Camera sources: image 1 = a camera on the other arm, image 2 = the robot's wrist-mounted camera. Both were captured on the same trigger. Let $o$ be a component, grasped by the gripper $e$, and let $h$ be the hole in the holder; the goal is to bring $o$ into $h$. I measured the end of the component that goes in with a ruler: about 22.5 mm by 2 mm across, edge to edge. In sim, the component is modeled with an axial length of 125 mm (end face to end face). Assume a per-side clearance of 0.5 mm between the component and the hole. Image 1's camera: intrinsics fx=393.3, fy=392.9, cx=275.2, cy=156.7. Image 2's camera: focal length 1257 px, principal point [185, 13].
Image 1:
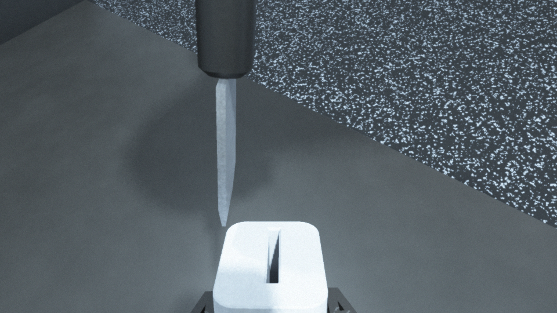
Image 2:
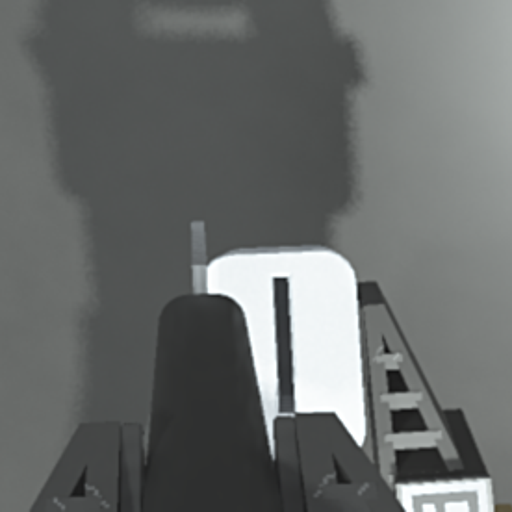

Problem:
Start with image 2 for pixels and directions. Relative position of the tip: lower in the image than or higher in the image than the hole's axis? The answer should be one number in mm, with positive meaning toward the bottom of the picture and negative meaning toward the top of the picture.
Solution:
-11.6
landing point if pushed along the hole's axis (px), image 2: [203, 277]

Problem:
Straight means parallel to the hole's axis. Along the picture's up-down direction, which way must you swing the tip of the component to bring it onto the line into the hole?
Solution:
Downward

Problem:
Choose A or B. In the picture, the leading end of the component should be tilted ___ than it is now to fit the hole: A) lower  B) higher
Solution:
A
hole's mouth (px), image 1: [273, 252]
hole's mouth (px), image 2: [283, 344]

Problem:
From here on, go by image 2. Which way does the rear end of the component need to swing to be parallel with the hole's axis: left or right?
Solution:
left
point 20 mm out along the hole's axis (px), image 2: [283, 356]
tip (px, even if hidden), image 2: [200, 278]
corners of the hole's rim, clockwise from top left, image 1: [269, 228], [279, 228], [278, 281], [266, 281]
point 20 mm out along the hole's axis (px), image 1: [272, 186]
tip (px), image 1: [227, 206]

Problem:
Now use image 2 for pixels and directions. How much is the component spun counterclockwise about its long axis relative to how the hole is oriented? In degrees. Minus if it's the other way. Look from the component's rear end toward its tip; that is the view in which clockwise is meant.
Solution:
0.0
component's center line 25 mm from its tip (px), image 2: [202, 315]
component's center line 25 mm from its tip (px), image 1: [227, 131]
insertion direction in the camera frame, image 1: [0.01, 0.92, 0.38]
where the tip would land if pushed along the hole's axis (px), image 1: [228, 227]

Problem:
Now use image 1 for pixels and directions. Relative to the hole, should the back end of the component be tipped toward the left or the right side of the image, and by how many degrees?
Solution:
Toward the left side, 3.1 degrees

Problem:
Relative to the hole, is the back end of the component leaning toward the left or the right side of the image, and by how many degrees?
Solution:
Toward the right side, 3.1 degrees
